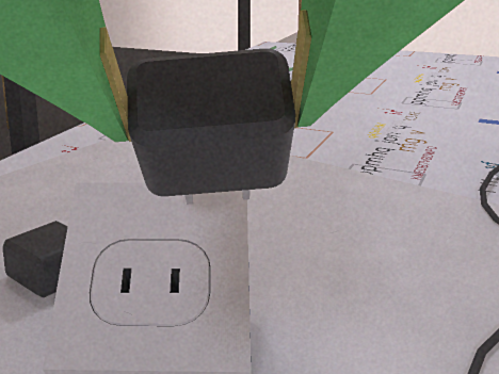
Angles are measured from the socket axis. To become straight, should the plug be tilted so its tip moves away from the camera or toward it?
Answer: It should be tilted so its tip moves toward the camera.

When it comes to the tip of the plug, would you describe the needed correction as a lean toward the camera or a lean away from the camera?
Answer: Toward

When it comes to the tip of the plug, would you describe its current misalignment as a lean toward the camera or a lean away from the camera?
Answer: Away

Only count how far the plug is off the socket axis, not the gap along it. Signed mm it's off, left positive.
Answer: -18.5 mm

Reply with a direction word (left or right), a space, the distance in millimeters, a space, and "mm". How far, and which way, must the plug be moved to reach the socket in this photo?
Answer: left 18.5 mm

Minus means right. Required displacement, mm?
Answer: 18.5 mm

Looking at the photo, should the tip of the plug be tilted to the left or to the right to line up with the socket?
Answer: To the left.

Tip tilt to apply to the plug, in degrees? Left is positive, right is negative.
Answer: +2°

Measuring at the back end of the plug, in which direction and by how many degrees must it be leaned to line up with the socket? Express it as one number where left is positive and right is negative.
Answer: -2°

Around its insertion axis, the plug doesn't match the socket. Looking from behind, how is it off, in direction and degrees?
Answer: Counter-clockwise by 5°

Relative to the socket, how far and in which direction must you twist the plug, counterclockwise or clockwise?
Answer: Twist it 5° clockwise.

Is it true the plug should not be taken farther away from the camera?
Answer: Yes

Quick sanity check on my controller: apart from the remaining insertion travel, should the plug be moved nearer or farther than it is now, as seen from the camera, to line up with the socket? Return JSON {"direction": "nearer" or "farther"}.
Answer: {"direction": "nearer"}

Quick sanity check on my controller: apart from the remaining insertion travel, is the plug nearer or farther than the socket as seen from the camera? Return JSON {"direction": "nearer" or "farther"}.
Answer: {"direction": "farther"}
